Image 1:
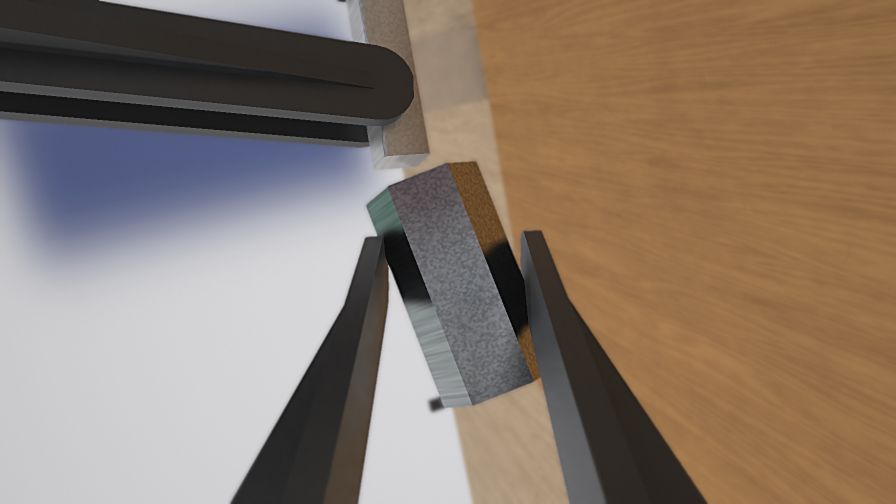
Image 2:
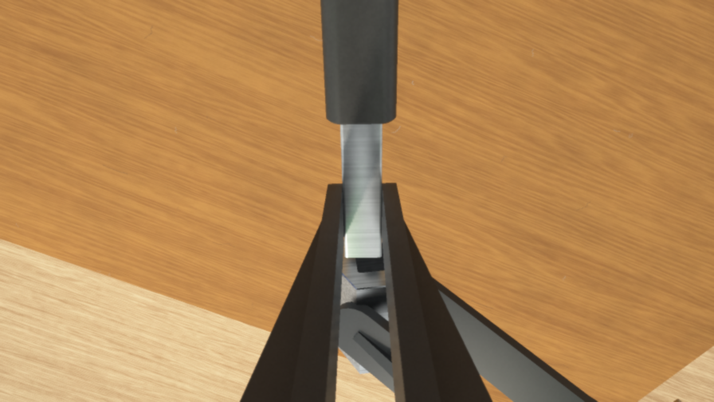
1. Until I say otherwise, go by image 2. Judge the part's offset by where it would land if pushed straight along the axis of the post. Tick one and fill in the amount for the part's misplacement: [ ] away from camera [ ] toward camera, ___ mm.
Away from camera, 2.2 mm
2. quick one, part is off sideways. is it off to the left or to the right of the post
to the right
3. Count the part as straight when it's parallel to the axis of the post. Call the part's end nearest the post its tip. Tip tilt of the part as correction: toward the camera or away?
As correction, the tip should be tilted 12° away from the camera.
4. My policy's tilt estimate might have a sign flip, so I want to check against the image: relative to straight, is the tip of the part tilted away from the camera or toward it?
The tip is tilted toward the camera.
